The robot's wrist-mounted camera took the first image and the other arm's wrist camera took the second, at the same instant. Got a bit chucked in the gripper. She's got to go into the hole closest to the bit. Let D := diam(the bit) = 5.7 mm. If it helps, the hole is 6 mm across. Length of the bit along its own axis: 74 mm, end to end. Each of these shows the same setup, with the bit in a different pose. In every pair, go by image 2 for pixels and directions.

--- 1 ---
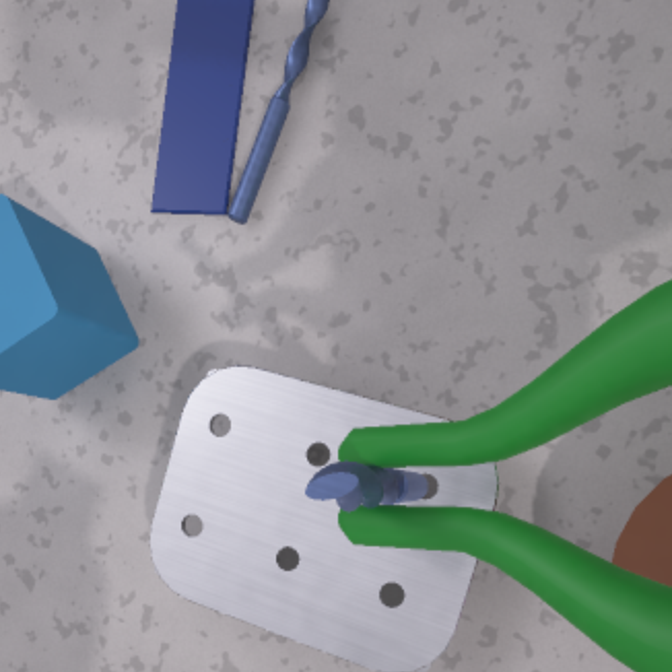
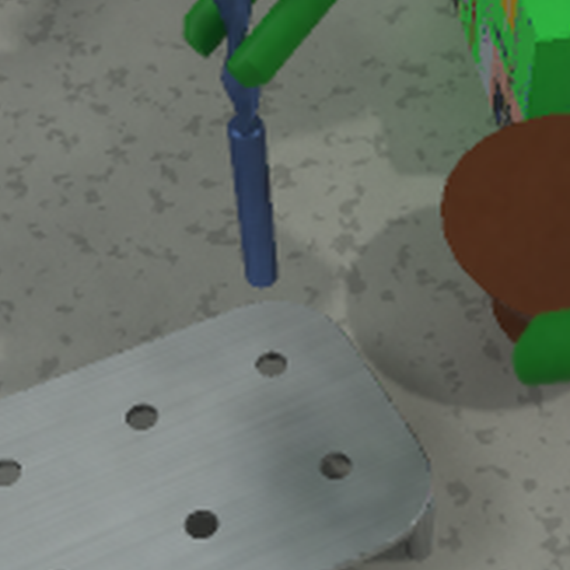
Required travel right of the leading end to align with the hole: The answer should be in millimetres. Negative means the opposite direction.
0.0
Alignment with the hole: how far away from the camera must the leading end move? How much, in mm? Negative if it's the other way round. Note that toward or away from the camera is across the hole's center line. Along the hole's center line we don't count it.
0.0
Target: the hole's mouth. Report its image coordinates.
(271, 364)

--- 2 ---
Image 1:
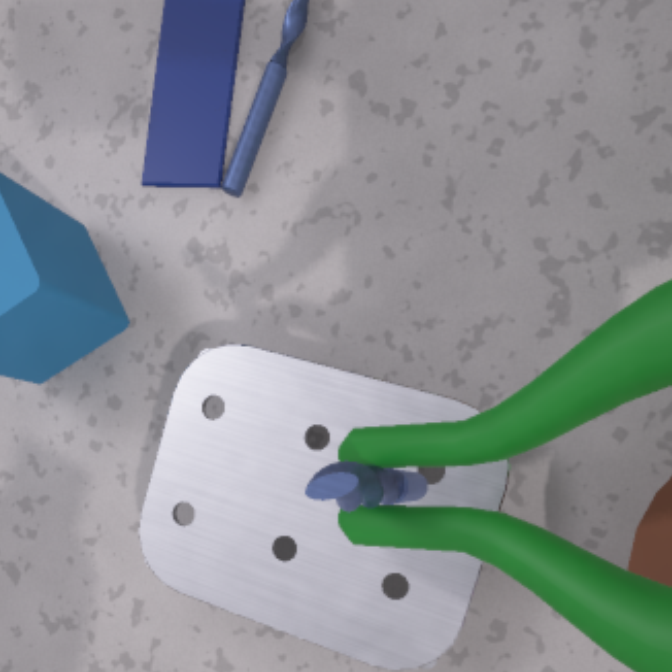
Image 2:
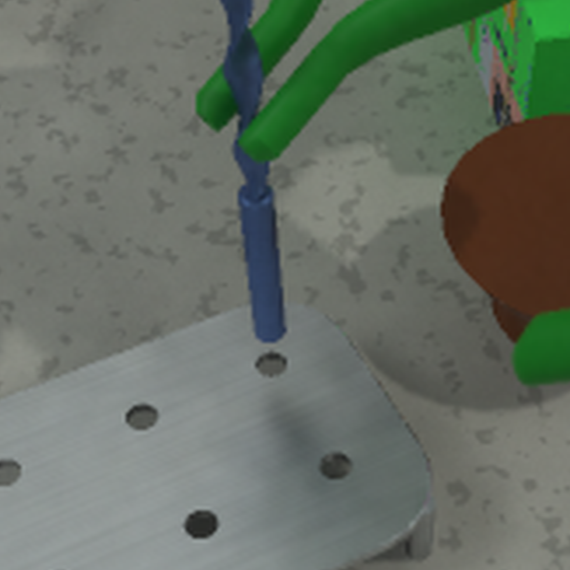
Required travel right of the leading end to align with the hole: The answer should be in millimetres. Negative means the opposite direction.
-0.4
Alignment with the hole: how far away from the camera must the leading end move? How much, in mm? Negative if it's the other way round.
4.0
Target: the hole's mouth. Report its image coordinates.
(271, 364)

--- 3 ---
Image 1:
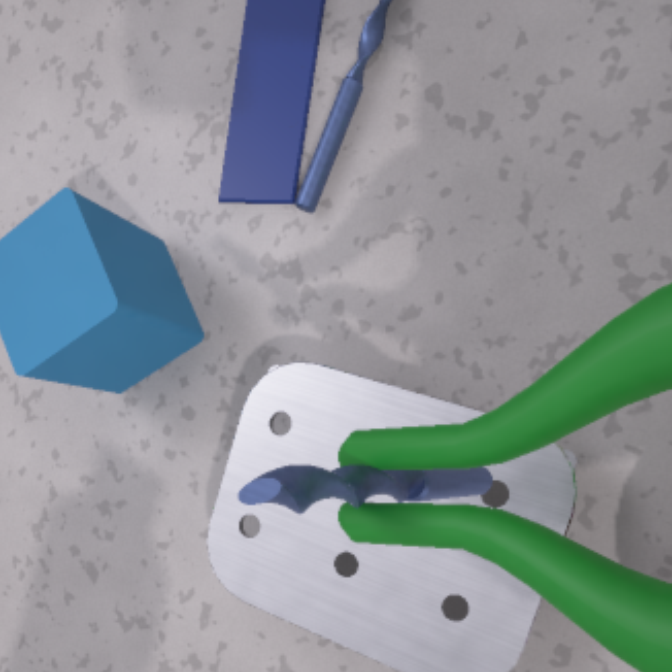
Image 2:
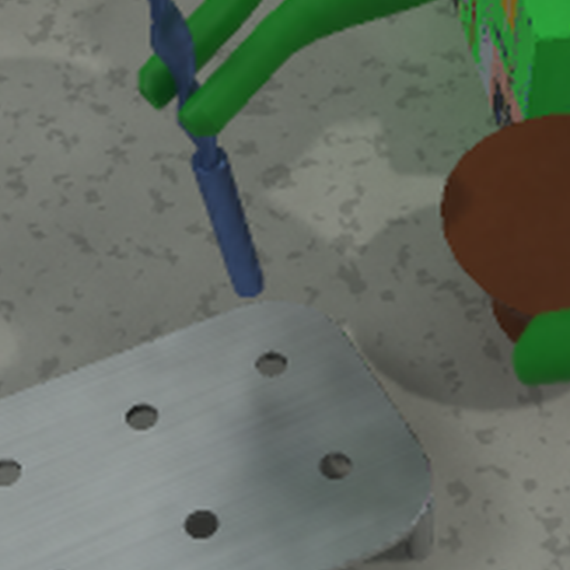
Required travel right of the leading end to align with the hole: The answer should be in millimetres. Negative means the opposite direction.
2.4
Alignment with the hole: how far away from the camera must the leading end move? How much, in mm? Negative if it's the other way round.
-1.9
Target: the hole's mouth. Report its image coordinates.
(271, 364)

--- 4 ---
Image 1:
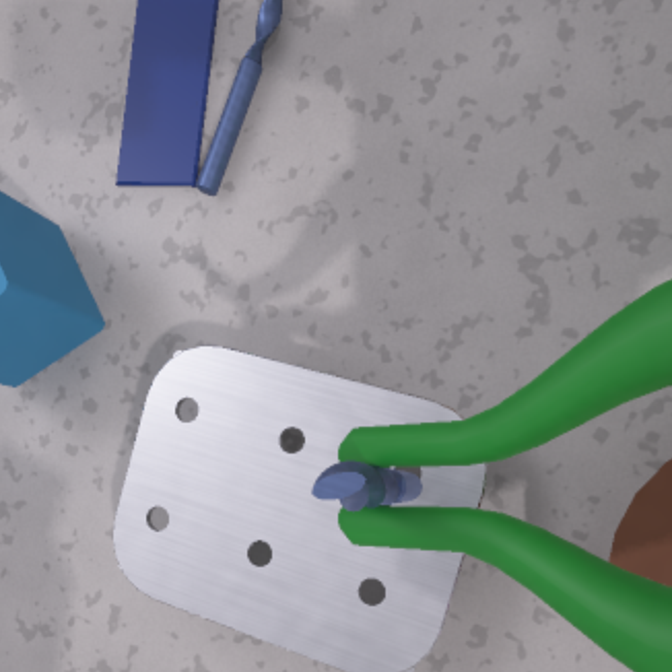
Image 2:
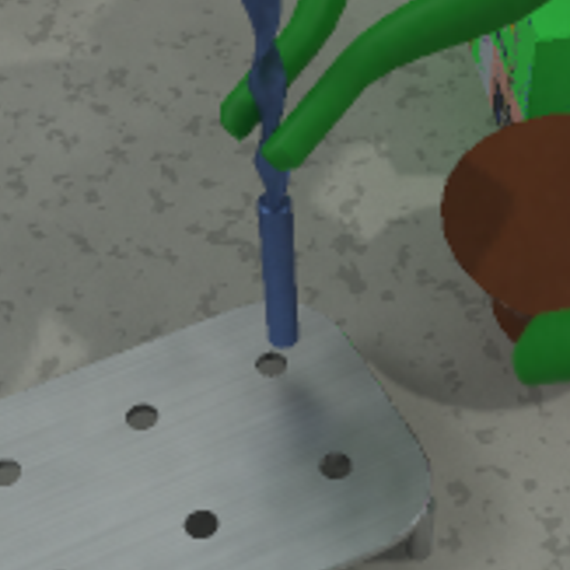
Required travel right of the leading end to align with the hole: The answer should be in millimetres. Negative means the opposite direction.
-2.7
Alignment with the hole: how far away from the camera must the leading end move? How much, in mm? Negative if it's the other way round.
1.5
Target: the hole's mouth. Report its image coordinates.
(271, 364)

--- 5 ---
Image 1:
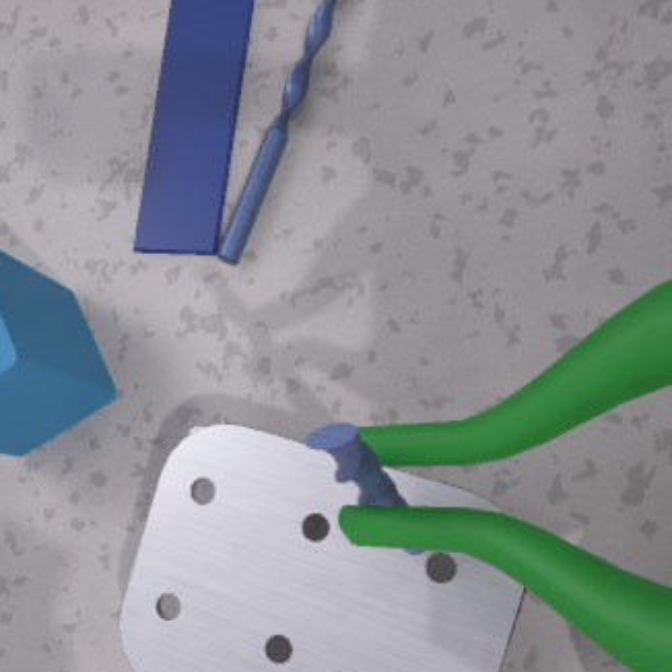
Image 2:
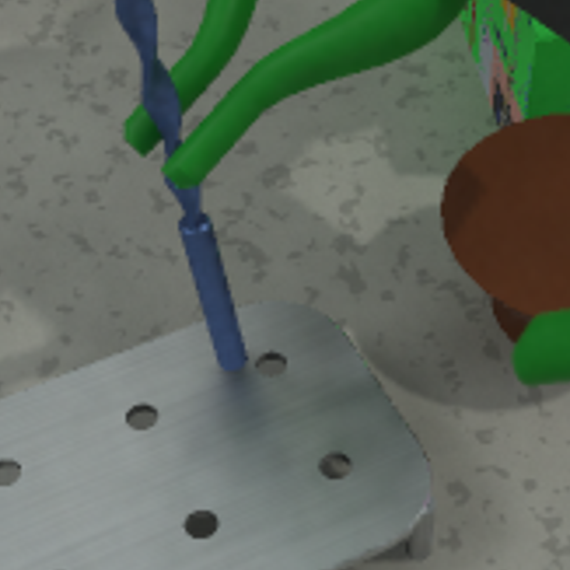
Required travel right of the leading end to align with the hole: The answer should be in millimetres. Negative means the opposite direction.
7.1
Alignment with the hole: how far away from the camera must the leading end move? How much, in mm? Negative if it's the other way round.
-1.2
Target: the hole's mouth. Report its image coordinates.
(271, 364)
